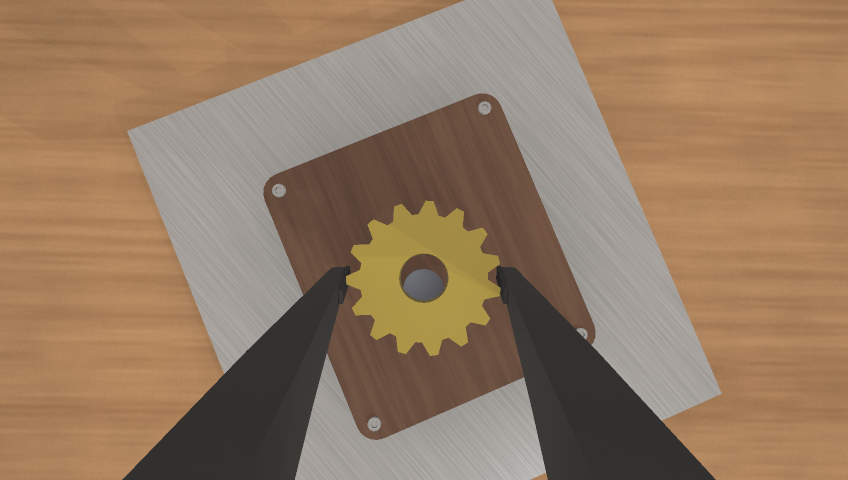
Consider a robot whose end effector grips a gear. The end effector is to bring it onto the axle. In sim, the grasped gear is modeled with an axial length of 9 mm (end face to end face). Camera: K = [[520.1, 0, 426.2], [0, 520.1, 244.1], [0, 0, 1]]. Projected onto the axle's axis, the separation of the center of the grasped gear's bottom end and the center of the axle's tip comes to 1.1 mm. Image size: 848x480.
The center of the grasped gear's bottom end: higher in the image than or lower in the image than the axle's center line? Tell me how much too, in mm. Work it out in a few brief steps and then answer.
Leading end at x=423, y=277, axle at x=423, y=289
Gap along the axis ≈ 1.1 mm
Pushed straight on, it lands at x=423, y=277
Its miss has a component of 12.4 px toward the top of the picture
Scale that way ≈ 3.46 px/mm
Offset = 12.4 / 3.46 = 3.6 mm
Answer: 3.6 mm higher

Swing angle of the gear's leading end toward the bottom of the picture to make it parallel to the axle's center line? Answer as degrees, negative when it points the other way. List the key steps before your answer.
Leading end at x=423, y=277
10 mm back along its center line: x=423, y=278
If it were straight, that would be at x=425, y=277
The difference has a component of 0.7 px toward the bottom of the picture
At about 3.73 px/mm, that's 0.7 / 3.73 = 0.2 mm
Its back end leans asin(0.2 / 10) = 1° that way, so its leading end points toward the top of the picture
Answer: 1

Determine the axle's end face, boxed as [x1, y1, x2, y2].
[403, 269, 443, 309]

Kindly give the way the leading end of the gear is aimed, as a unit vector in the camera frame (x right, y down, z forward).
[0.00, 0.03, 1.00]

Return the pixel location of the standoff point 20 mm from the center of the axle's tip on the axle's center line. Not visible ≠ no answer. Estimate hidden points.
x=426, y=292

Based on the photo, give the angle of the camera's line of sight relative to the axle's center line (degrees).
3
